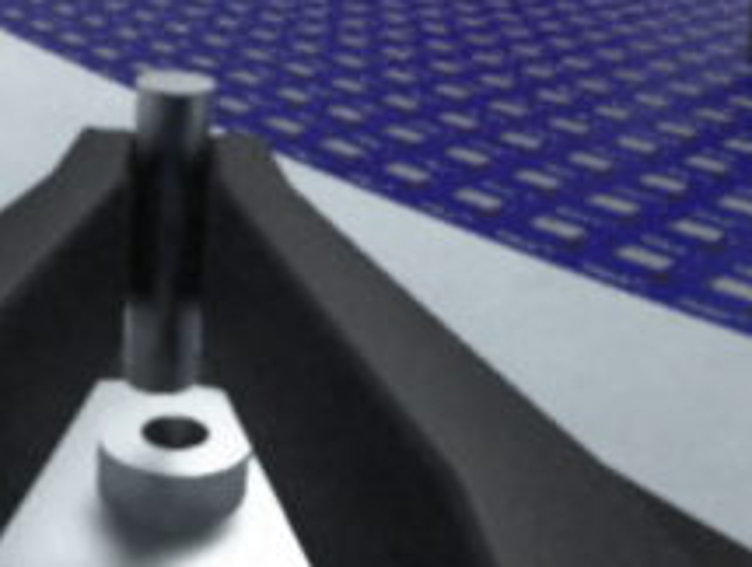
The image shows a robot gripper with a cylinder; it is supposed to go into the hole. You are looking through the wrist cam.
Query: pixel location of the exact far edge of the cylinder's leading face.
[161, 361]

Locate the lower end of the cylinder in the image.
[160, 378]

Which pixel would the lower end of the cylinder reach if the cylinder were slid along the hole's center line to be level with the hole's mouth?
[157, 436]

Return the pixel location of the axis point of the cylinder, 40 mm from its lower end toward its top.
[174, 98]

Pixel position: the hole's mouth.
[175, 432]

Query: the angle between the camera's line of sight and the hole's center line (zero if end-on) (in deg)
57°

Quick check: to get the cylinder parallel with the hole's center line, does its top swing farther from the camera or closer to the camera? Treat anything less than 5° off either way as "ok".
ok

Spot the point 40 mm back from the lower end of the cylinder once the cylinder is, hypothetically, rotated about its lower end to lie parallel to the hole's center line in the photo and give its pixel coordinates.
[174, 98]
